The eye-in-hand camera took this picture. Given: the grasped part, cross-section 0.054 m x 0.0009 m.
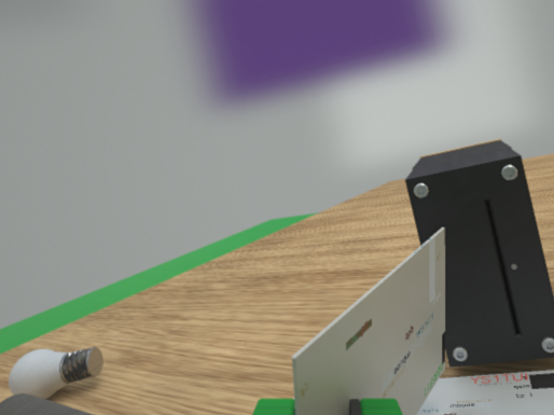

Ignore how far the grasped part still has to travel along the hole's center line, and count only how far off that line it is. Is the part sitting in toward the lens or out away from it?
out
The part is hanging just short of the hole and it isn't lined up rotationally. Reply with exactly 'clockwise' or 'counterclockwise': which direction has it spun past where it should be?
clockwise
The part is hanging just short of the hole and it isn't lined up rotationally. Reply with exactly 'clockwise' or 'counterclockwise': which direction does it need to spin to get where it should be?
counterclockwise
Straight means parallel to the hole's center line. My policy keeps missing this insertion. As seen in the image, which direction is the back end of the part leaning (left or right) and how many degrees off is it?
Left, 18 degrees
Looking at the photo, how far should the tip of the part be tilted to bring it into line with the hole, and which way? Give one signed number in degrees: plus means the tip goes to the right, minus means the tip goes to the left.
-18°
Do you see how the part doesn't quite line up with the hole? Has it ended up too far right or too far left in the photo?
It's ended up too far left.
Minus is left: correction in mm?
22.2 mm
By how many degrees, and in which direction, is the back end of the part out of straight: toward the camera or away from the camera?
3°, away from the camera
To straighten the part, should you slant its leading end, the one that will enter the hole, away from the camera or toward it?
away
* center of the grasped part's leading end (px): (443, 299)
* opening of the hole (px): (502, 268)
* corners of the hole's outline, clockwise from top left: (485, 203), (489, 202), (519, 332), (516, 333)
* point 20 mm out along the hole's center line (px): (508, 286)
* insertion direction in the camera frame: [0.26, -0.09, 0.96]
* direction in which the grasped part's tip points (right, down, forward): [0.54, -0.17, 0.82]
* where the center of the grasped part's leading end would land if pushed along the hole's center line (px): (445, 278)
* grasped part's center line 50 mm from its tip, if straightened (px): (438, 375)
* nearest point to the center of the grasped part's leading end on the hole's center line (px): (508, 289)
